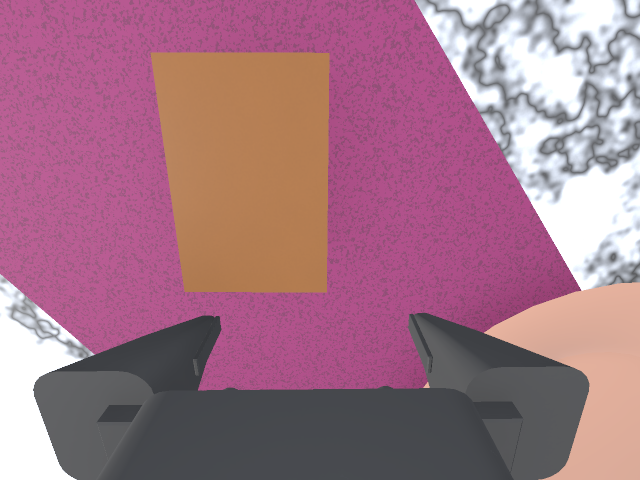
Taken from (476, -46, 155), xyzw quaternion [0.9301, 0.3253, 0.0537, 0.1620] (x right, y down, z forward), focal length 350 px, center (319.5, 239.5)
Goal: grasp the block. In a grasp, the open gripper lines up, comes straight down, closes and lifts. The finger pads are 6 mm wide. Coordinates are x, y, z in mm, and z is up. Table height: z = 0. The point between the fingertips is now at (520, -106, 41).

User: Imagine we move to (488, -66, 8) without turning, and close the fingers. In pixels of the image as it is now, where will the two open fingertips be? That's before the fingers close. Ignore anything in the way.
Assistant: (229, 173) and (399, 170)

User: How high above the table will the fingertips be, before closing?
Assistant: 8 mm

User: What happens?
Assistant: A finger hits the block on the way in.
